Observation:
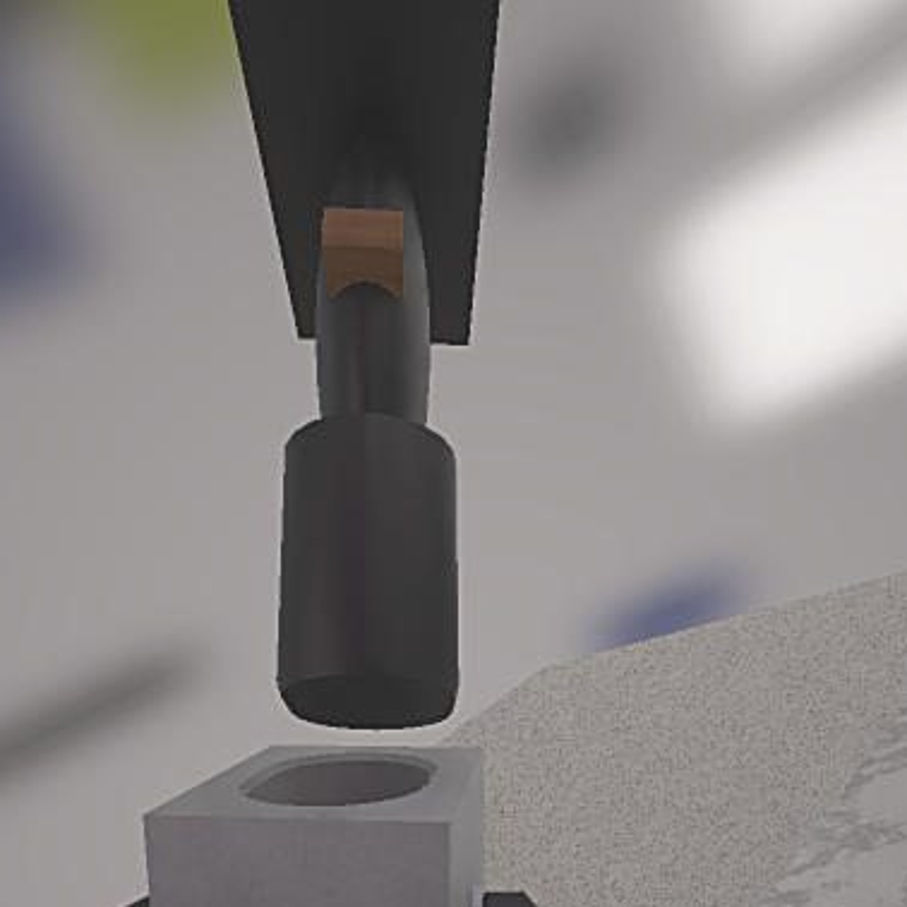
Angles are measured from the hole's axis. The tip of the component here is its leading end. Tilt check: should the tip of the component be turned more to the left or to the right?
right
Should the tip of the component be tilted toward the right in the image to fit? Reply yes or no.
yes
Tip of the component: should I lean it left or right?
Right.
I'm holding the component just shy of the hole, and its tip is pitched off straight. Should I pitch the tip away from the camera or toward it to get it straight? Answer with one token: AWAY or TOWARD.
AWAY
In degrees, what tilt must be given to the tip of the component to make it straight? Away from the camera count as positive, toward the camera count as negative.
+22°
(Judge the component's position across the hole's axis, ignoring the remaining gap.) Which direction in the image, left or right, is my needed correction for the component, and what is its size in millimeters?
Left, 2.8 mm
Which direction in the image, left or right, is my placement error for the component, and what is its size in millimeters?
Right, 2.8 mm
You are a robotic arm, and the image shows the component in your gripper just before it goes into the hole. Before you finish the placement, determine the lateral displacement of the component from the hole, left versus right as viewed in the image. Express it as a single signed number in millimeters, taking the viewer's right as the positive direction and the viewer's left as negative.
+2.8 mm
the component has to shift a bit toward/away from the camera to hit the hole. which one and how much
away, 5.9 mm
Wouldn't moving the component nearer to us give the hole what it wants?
No
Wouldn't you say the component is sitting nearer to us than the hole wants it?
Yes
